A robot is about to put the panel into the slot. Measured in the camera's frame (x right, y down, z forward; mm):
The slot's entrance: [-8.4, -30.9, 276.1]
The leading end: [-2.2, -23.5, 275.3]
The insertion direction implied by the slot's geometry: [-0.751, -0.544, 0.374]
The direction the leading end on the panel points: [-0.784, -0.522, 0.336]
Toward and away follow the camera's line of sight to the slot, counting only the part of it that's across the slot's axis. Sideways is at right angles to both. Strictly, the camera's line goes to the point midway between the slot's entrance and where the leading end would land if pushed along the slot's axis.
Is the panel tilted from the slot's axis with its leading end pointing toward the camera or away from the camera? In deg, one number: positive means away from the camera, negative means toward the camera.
-3

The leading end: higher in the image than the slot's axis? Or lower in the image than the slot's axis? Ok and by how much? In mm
Lower, 3 mm

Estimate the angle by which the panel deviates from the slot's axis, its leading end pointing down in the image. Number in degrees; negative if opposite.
2

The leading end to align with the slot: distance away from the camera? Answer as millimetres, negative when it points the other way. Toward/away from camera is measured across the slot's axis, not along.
-3
